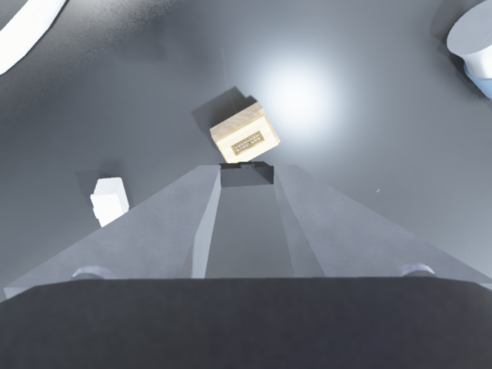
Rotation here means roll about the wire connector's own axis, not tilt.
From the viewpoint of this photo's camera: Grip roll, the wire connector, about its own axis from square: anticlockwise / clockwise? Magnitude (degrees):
anticlockwise, 1°
